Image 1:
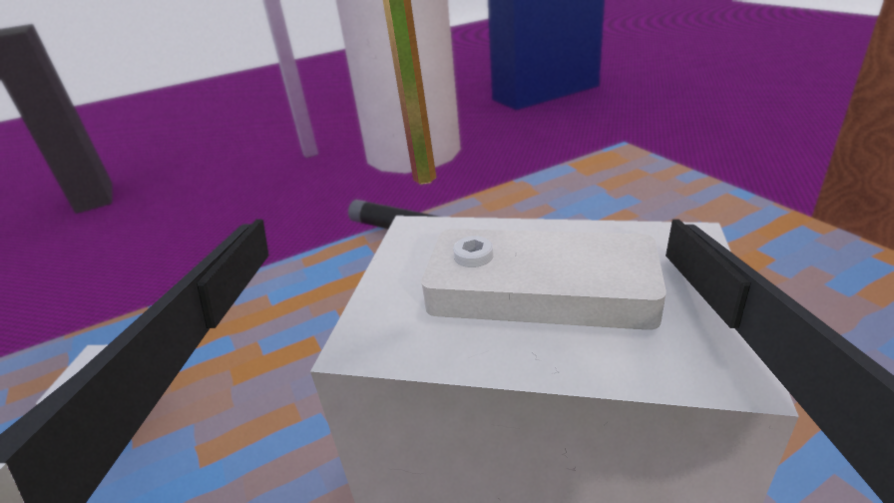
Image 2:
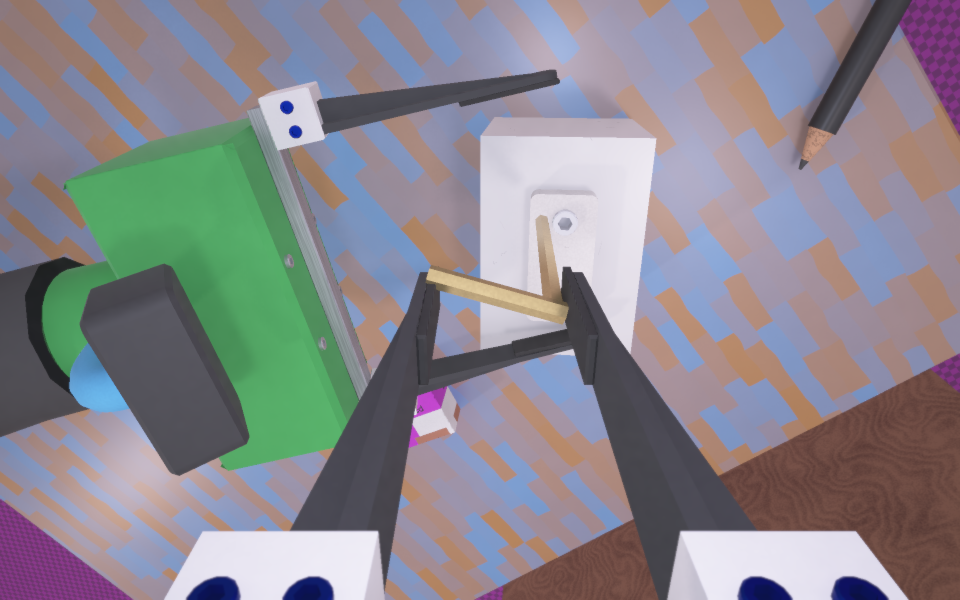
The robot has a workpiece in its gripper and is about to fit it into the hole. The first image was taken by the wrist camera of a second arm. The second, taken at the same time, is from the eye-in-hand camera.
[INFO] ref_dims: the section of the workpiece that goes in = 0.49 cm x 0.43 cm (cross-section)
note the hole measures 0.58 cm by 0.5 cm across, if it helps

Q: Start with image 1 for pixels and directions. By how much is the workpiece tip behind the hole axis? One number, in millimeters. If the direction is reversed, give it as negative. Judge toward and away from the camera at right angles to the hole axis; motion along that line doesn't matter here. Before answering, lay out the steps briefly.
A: Image 1: tip at (425, 180), hole at (472, 245)
Image 2: tip at (541, 221), hole at (565, 224)
Let g be the gap along the axis, d the offset away from image 1's camera, and s the offset to the right in image 1
s ≈ -9.2 mm
In image 1 it looks 14.7 mm out along the axis: 0.84 g + 0.55 d + 0.02 s = 14.7
In image 2 it looks -7.8 mm across the axis (right is positive): 1.0 d + 0.08 s = -7.8
Solving: g = 22.3 mm, d = -7.1 mm
So: -7.1

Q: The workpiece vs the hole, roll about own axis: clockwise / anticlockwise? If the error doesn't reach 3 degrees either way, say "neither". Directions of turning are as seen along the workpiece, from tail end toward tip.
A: Clockwise

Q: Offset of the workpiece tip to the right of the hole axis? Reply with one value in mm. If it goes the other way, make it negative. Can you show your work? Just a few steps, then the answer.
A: Tip at (425, 180), hole at (472, 245)
Gap along the axis ≈ 22.4 mm
Pushed straight in, it lands at (436, 266)
Its miss has a component of 38.4 px to the left
Scale that way ≈ 4.17 px/mm
Offset = 38.4 / 4.17 = 9.2 mm
So: -9.2

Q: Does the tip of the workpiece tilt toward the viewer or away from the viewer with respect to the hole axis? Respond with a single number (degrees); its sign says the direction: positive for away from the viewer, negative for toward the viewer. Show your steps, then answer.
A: If it were straight, the workpiece would be seen about 64° from end-on
It's seen about 67° from end-on
Its tail end leans 67 - 64 = 3° away from the viewer, so its tip points toward the viewer
So: -3
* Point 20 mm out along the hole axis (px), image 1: (466, 171)
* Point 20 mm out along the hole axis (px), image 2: (566, 239)
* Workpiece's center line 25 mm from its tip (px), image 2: (544, 240)
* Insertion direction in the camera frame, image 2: [0.10, -0.40, 0.91]
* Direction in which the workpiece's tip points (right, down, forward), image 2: [0.07, -0.37, 0.93]
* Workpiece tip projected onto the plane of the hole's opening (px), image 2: (542, 205)

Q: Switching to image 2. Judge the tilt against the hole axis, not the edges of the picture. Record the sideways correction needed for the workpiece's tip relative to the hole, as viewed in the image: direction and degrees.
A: Right, 2°

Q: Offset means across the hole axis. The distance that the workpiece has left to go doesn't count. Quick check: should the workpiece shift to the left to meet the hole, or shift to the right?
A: It should shift to the right.

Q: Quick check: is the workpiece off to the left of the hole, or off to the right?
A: It's off to the left.
